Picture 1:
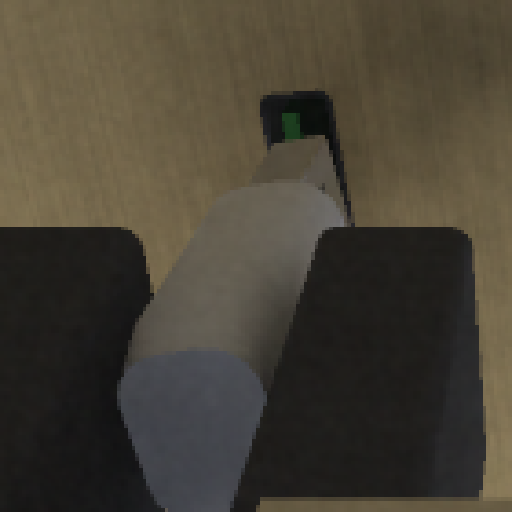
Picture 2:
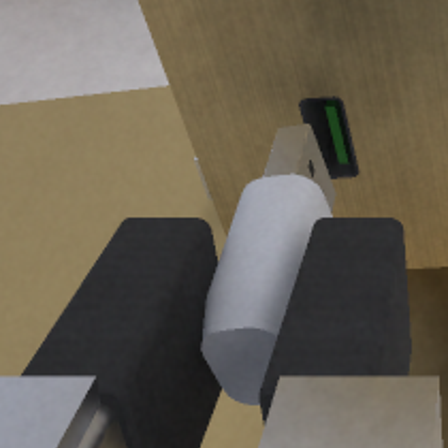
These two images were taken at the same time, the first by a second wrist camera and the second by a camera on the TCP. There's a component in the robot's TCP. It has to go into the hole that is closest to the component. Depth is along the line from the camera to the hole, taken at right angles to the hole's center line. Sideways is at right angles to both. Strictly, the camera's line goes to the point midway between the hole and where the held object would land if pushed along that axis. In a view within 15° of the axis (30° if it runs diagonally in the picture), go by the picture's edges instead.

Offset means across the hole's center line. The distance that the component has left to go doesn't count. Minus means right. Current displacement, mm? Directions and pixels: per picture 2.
2.1 mm
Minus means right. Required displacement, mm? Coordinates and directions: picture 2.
-2.1 mm
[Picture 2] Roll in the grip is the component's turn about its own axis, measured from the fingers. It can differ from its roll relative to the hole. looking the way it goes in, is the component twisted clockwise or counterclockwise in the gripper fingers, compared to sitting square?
counterclockwise
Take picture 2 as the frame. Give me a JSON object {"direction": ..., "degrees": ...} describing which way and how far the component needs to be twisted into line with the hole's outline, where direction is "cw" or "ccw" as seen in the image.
{"direction": "cw", "degrees": 5.1}
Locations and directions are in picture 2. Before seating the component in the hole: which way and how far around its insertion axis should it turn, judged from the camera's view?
clockwise 5.1°
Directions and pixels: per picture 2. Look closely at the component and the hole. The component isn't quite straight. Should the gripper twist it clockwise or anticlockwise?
clockwise
